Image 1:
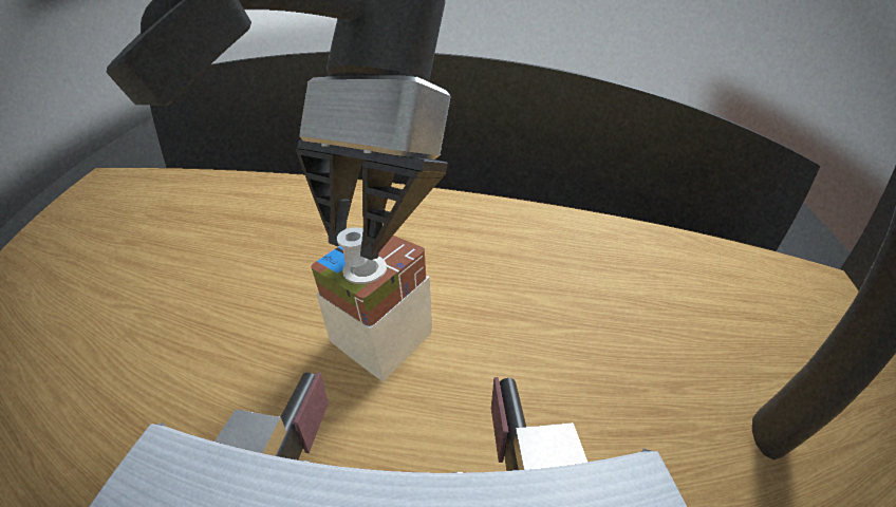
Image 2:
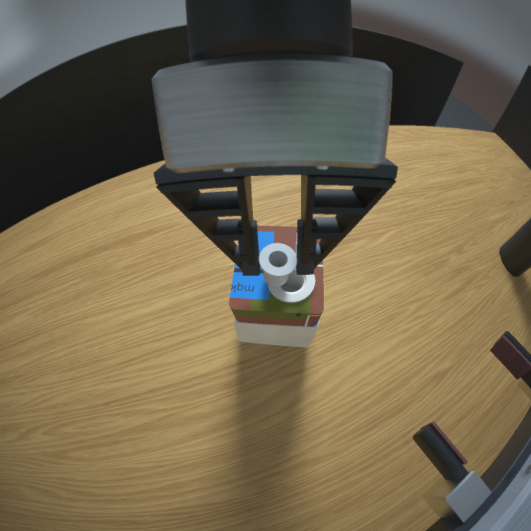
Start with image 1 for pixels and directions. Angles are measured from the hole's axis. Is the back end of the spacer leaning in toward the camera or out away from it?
toward
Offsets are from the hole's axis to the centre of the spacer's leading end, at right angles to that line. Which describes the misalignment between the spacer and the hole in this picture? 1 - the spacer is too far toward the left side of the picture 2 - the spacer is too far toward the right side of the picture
1
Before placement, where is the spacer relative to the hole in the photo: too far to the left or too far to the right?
It's too far to the left.
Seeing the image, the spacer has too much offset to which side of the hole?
The left
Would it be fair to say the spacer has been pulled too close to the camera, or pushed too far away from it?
pushed
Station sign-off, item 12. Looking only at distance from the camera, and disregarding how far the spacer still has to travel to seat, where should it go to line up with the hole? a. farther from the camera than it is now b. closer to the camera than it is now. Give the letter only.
b
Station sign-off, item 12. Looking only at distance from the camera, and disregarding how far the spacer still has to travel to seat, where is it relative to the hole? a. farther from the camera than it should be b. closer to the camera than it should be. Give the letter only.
a
